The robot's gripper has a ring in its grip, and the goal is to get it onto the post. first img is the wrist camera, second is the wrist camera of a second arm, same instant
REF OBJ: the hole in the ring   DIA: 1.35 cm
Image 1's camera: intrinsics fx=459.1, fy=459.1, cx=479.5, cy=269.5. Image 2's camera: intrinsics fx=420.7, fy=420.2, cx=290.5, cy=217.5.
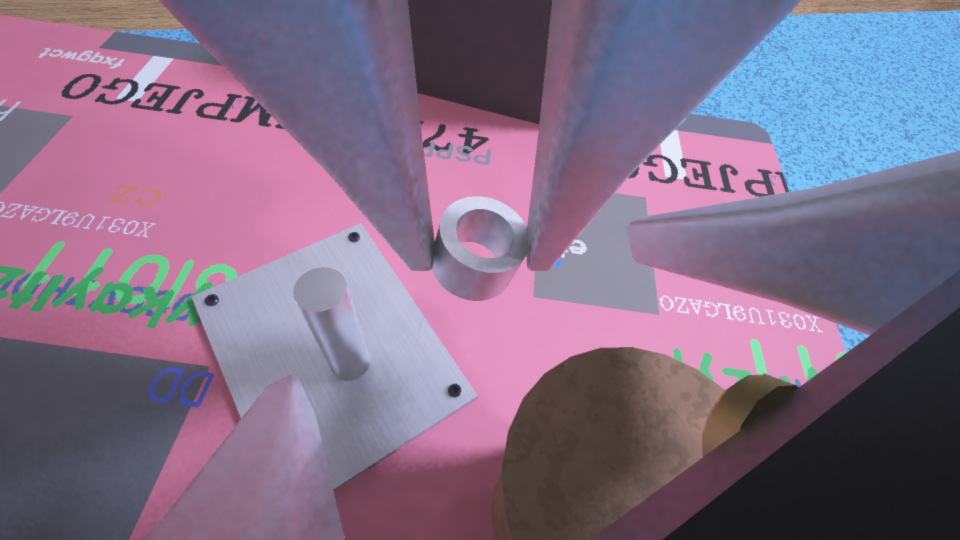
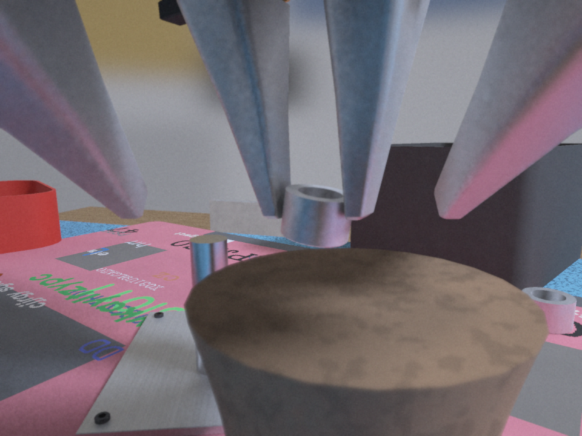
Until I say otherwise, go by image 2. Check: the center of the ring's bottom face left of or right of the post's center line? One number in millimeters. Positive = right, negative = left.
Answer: 34

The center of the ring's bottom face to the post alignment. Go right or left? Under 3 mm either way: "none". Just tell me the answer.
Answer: Left

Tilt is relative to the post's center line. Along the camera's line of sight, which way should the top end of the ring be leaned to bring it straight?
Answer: Away from the camera

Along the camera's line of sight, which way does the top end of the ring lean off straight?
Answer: Toward the camera

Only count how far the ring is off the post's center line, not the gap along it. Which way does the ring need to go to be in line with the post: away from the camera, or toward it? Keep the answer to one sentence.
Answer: It needs to go away from the camera.

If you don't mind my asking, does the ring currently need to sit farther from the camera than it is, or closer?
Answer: farther

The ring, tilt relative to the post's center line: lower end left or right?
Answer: Left
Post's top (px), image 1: (320, 288)
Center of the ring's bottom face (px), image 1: (472, 264)
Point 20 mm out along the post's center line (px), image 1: (300, 239)
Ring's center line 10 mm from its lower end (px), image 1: (481, 241)
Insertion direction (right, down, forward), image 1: [-0.08, 0.55, 0.83]
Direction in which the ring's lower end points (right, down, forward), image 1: [-0.24, 0.52, 0.82]
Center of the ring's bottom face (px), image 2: (314, 235)
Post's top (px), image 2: (208, 238)
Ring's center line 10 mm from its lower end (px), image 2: (318, 203)
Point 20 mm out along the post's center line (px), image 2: (205, 179)
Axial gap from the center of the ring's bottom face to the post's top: 4 mm
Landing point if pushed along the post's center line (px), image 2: (314, 247)
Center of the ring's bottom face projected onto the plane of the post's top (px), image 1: (470, 273)

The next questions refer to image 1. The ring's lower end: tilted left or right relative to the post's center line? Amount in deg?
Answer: Left, 9 degrees

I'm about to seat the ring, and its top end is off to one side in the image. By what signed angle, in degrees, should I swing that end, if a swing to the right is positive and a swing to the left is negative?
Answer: -9°
